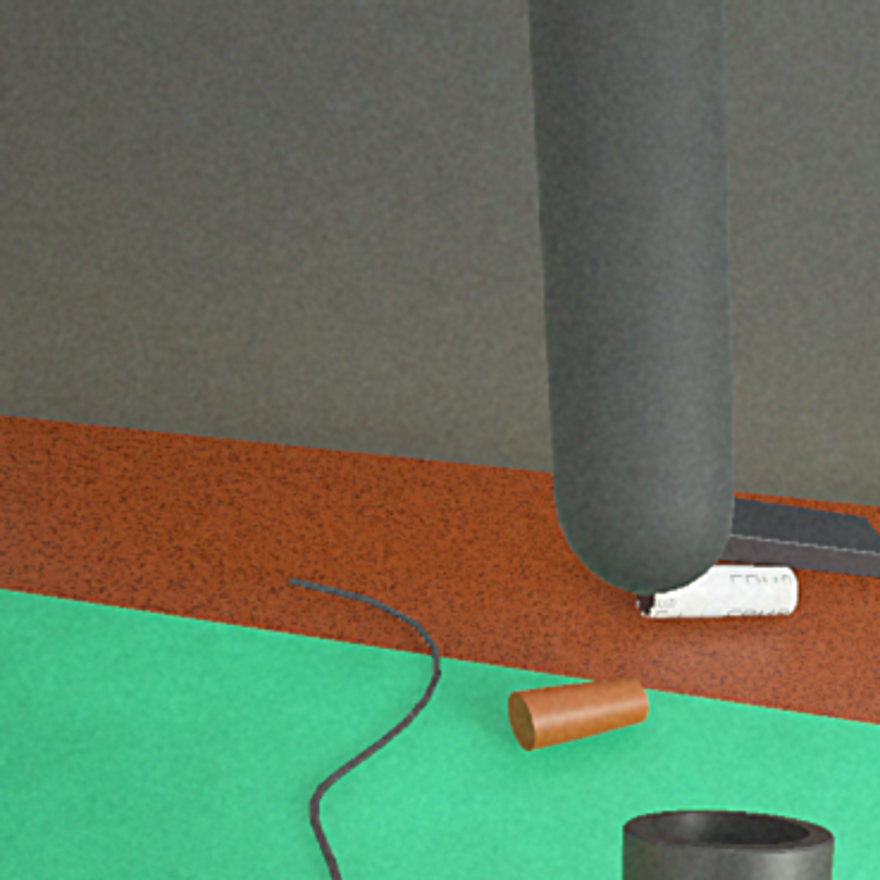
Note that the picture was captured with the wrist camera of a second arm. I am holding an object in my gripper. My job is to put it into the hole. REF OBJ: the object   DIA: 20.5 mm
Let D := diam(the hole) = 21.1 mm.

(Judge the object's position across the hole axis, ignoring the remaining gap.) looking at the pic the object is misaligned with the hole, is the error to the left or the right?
to the left
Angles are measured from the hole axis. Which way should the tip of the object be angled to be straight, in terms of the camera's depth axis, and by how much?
Away from the camera, 4°
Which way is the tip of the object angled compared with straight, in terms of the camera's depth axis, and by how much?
Toward the camera, 4°
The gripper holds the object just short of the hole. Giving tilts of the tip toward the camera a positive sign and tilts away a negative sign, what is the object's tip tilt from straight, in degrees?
+4°
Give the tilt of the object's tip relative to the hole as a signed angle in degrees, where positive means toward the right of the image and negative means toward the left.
+4°
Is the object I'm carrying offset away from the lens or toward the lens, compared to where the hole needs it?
It's offset toward the lens.
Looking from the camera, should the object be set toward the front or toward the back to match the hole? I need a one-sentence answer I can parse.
It should be set toward the back.
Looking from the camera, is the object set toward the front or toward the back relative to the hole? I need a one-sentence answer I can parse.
It is set toward the front.
